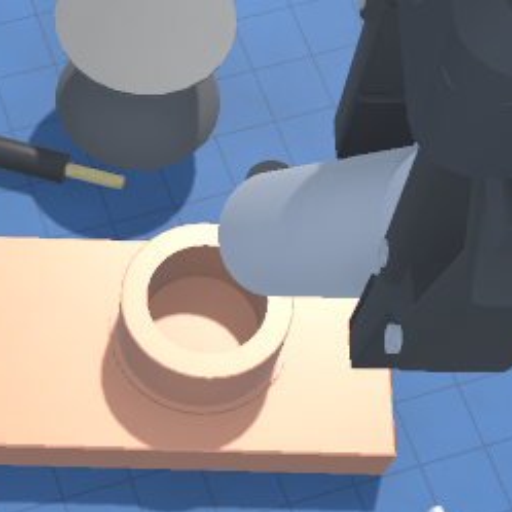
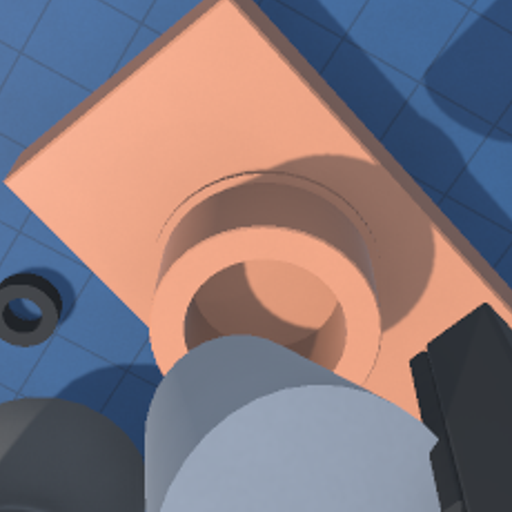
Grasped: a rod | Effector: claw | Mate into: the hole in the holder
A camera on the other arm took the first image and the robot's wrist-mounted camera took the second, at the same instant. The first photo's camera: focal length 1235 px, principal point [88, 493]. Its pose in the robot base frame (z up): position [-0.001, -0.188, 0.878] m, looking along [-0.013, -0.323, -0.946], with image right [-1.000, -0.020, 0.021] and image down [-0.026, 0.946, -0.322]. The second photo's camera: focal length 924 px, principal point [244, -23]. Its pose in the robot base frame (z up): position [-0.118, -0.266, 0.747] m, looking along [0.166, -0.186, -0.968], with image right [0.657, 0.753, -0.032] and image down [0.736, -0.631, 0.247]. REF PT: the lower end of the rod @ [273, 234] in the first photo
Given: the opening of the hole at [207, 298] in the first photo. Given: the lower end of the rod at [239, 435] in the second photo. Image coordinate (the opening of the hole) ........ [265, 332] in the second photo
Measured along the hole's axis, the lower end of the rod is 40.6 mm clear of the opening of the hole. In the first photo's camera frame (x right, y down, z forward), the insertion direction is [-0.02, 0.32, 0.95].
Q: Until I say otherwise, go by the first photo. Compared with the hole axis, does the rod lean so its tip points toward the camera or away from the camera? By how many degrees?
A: Away, 23°
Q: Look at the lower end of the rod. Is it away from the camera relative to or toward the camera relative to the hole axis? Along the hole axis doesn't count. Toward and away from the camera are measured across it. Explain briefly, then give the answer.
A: The first photo: tip at [273, 234], hole at [207, 298]
The second photo: tip at [239, 435], hole at [265, 332]
Let g be the gap along the axis, d the offset away from the first photo's camera, and s the offset to the right in the first photo
s ≈ 11.5 mm
In the first photo it looks 17.4 mm out along the axis: 0.48 g + 0.88 d - 0.03 s = 17.4
In the second photo it looks -3.6 mm across the axis (right is positive): -0.89 d - 0.45 s = -3.6
Solving: g = 40.2 mm, d = -1.8 mm
Final answer: Toward
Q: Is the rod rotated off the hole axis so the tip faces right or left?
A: Left
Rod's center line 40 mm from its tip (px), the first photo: [366, 227]
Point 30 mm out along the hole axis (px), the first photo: [221, 239]
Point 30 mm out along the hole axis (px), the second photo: [262, 446]
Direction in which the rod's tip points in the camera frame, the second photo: [-0.10, 0.30, 0.95]
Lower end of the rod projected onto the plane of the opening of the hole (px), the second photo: [247, 281]
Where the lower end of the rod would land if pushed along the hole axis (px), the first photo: [248, 315]
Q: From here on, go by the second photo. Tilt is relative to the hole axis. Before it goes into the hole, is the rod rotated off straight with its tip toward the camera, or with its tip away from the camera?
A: It's rotated with its tip away from the camera.
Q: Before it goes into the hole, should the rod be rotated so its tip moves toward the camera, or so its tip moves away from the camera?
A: It should be rotated so its tip moves toward the camera.
